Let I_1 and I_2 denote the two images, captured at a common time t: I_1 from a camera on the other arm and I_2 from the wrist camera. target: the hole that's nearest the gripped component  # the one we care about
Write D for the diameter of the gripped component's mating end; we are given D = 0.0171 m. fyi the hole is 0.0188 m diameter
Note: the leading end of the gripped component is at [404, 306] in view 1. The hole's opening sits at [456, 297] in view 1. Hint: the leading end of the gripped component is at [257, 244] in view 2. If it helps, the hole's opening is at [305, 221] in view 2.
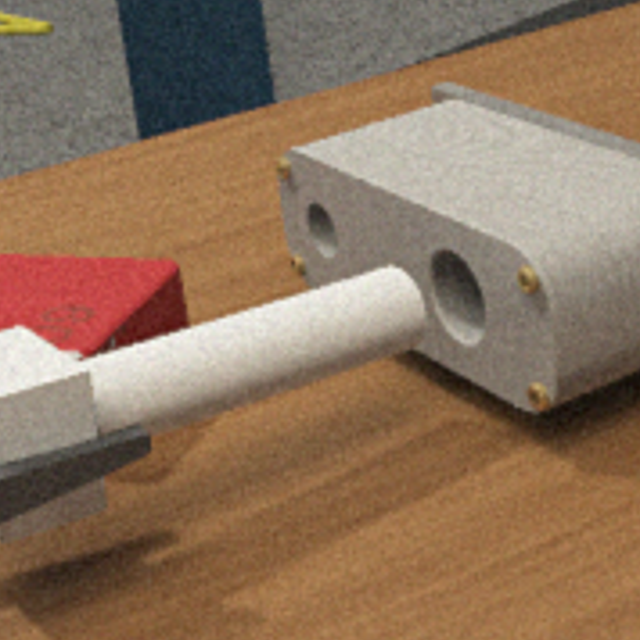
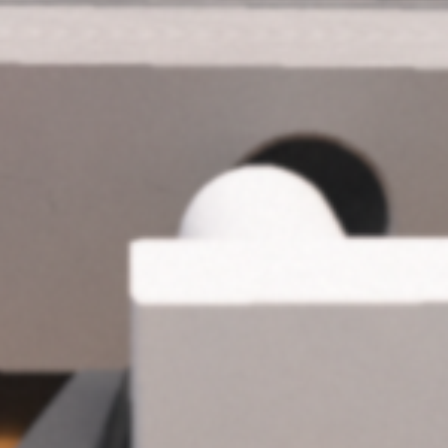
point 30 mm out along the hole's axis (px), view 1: [327, 344]
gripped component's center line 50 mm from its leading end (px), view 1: [188, 376]
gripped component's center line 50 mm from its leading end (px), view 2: [289, 343]
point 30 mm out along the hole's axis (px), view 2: [302, 291]
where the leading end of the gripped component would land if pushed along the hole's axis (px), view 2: [260, 224]
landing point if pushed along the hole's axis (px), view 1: [442, 292]

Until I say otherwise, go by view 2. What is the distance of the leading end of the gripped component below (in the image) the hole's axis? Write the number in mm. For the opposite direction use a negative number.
0.5

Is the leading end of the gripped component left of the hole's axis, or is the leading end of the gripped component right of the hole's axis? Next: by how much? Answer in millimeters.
left, 5.1 mm

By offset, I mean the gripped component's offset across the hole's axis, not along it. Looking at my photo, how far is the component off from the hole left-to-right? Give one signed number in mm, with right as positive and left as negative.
-5.1 mm

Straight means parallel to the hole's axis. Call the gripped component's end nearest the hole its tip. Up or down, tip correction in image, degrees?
Up 4°

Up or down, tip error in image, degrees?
Down 4°

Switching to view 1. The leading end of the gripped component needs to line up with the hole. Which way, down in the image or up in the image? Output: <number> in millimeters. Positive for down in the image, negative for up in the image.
1.9

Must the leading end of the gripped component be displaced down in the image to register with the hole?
yes
